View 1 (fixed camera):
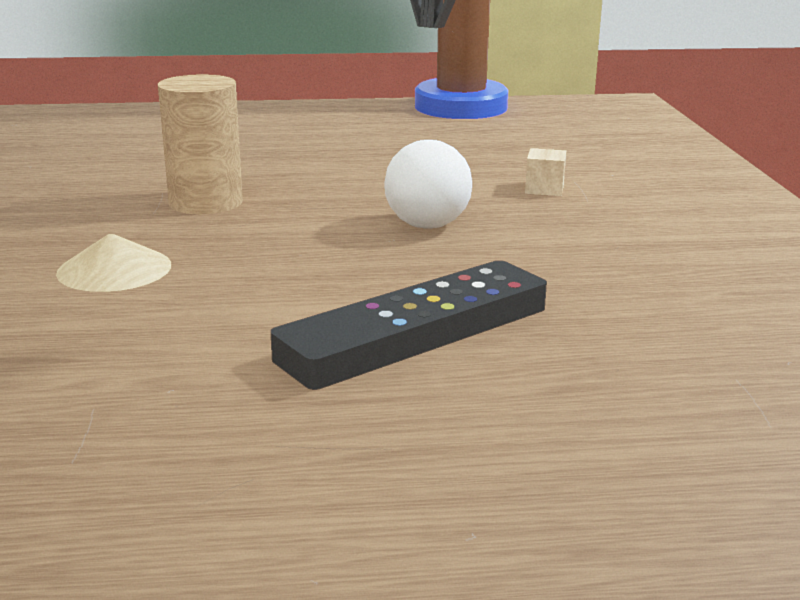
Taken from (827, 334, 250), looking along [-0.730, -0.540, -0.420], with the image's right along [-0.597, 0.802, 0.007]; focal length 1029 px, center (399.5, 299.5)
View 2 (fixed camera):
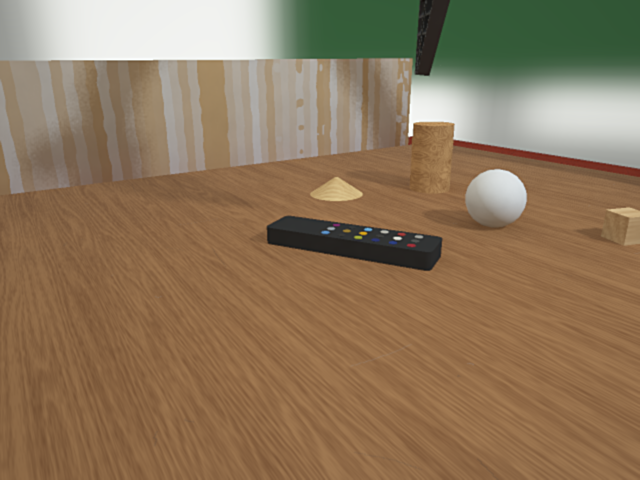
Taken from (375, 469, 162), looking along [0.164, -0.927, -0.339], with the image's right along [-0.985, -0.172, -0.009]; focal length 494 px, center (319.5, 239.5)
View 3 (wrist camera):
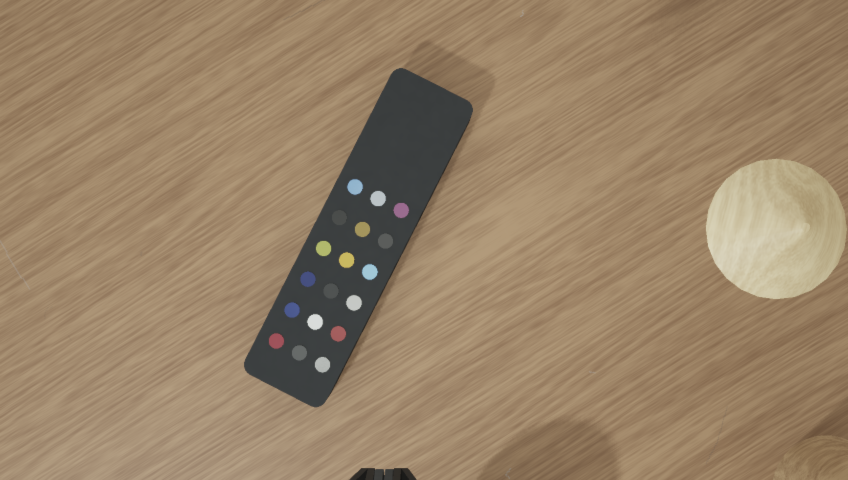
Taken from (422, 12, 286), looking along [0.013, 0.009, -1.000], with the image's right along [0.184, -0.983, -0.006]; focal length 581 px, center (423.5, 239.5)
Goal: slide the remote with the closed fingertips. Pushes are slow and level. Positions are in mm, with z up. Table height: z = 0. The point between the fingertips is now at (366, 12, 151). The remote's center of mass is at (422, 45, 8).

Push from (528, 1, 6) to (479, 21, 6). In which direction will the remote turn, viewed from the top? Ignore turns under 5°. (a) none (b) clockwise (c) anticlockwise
a
